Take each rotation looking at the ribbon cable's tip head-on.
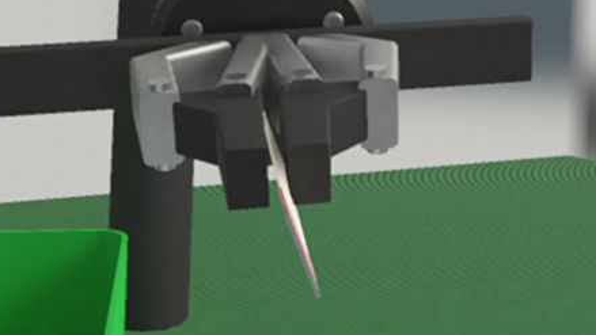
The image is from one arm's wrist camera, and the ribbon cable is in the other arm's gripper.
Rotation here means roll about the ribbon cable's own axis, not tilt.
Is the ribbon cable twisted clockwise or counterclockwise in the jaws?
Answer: counterclockwise
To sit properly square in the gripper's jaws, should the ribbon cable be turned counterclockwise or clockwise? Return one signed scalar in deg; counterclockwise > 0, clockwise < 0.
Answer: -17
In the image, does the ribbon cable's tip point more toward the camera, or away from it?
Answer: toward
